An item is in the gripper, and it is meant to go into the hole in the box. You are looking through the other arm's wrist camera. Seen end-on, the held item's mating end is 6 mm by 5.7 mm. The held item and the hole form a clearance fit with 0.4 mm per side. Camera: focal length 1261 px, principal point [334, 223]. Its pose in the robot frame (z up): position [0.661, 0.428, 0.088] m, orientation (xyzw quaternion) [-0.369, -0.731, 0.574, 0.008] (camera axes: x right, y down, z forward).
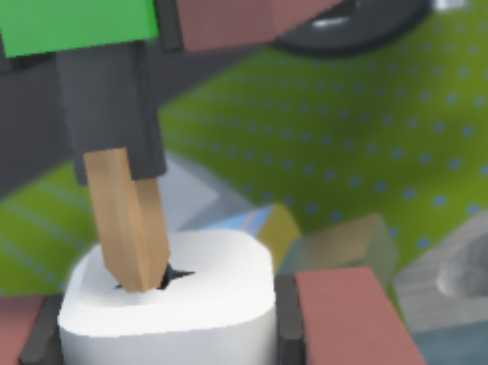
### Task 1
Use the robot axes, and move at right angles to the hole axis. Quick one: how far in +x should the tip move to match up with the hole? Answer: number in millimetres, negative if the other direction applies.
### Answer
-3.2

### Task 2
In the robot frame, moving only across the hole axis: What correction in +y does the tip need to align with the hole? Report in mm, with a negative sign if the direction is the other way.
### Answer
-4.5

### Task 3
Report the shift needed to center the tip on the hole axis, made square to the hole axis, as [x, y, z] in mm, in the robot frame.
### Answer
[-3.2, -4.5, -0.3]

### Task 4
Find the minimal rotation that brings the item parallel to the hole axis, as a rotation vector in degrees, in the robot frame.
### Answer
[-6, -2, -2]

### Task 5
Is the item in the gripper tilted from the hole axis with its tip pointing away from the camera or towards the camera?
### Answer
Towards

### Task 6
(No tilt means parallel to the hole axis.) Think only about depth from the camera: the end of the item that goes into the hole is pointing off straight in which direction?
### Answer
Toward the camera

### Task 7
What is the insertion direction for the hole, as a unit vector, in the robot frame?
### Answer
[0.33, -0.16, -0.93]

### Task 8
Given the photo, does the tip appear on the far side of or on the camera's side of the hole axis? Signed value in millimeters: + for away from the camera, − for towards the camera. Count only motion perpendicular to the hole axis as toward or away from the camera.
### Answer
-5.4

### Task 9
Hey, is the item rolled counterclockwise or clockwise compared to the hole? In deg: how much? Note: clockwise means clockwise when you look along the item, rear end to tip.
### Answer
12° clockwise

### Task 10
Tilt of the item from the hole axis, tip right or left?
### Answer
Right

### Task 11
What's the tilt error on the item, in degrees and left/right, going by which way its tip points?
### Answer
4° right
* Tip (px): [143, 288]
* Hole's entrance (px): [152, 276]
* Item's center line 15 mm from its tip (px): [113, 129]
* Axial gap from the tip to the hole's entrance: 0.8 mm
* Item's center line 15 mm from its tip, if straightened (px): [125, 130]
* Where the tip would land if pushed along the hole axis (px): [144, 297]
